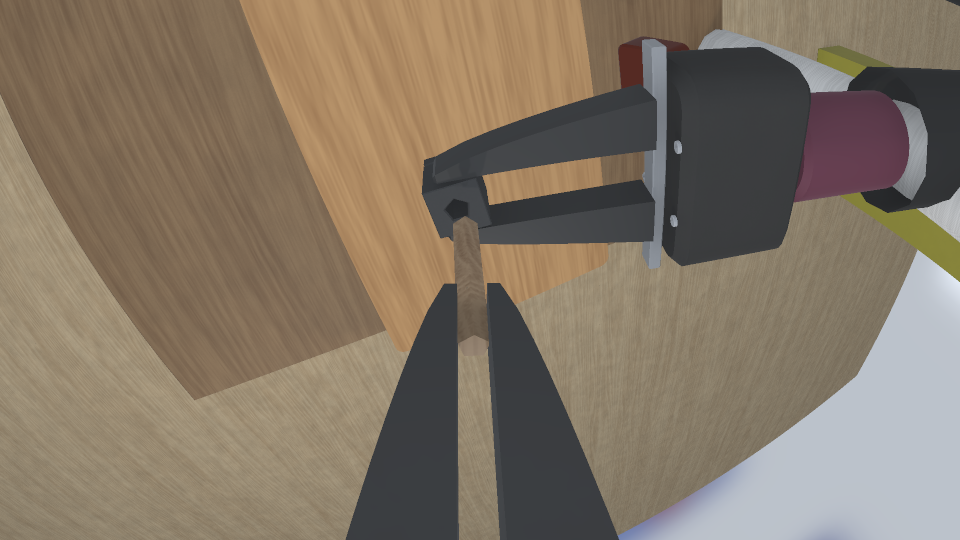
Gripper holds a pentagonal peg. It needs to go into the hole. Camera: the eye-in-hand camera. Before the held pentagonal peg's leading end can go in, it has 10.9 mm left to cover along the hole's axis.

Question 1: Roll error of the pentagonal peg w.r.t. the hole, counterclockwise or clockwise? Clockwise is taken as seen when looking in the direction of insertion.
clockwise
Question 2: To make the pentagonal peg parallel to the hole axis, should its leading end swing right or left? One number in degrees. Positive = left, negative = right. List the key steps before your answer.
Leading end at (465, 226)
50 mm back along its center line: (472, 320)
If it were straight, that would be at (472, 320)
The difference has a component of 0.0 px left
At about 3.34 px/mm, that's 0.0 / 3.34 = 0.0 mm
Its rear end leans asin(0.0 / 50) = 0° that way
Answer: 0
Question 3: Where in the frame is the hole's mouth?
(457, 209)
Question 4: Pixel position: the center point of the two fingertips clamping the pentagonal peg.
(472, 302)
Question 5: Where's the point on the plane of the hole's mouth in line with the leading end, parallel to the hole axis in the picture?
(464, 211)
